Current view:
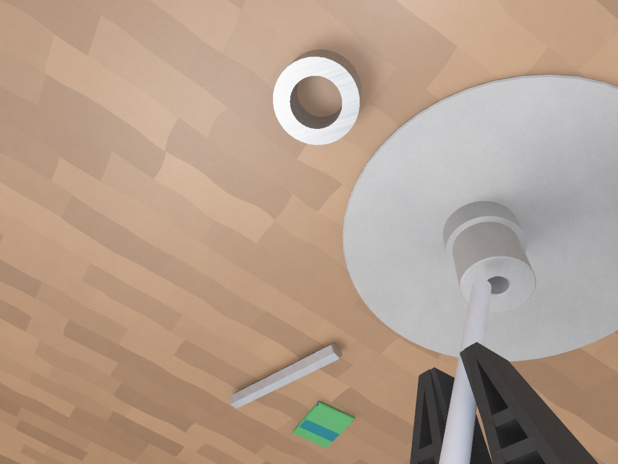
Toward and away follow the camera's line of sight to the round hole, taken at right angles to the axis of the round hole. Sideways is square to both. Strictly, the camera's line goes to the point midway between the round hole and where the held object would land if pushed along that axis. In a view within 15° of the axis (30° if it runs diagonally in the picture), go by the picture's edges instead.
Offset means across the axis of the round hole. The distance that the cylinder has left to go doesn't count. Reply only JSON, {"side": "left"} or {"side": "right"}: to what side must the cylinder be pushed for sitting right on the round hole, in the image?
{"side": "right"}
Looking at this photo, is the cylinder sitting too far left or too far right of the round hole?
It's sitting too far left.
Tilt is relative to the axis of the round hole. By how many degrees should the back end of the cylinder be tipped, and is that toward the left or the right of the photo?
13°, toward the right.
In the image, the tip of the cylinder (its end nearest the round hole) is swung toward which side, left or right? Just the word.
right
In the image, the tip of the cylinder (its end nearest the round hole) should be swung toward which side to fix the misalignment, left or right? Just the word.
left
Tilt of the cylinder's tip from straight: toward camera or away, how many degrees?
Away, 6°
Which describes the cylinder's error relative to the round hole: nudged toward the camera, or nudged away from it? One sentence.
It's nudged toward the camera.
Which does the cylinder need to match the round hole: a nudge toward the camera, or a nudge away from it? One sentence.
It needs a nudge away from the camera.
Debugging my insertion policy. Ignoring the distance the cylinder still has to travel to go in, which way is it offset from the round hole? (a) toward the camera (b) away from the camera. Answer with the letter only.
a
